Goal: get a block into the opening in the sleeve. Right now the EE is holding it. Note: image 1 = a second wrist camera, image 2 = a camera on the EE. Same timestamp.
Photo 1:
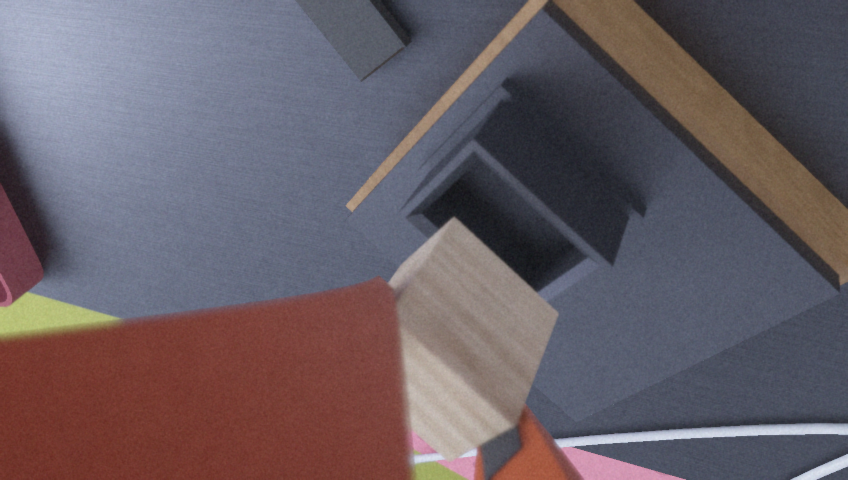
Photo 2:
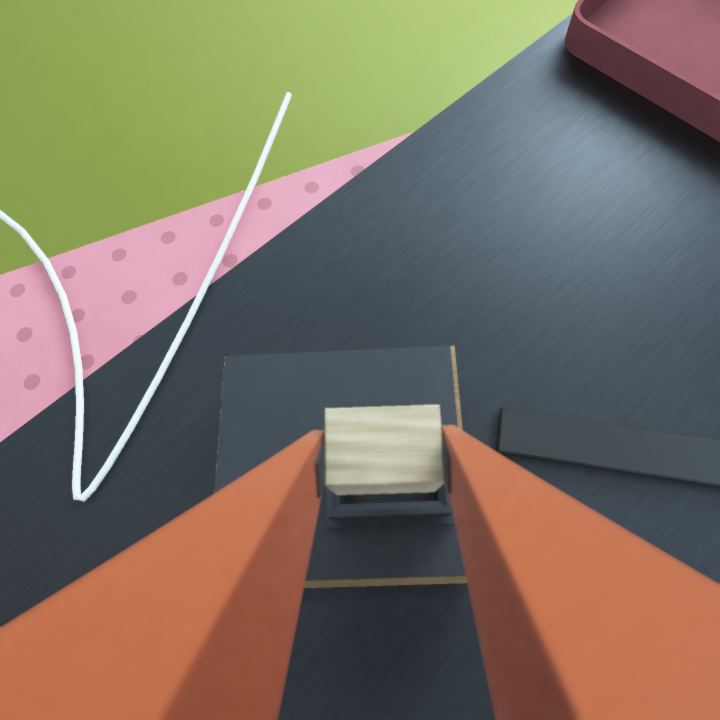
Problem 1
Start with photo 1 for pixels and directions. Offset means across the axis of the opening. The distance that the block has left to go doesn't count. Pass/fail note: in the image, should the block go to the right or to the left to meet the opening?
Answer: To the left
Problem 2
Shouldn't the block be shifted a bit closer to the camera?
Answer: No
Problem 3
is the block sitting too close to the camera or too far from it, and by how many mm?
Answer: too close to the camera, 1 mm
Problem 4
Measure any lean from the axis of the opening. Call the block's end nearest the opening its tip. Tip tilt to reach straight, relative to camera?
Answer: 2.6° toward the camera.
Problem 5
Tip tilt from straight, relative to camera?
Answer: 2.6° away from the camera.
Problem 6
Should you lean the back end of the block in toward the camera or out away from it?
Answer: away
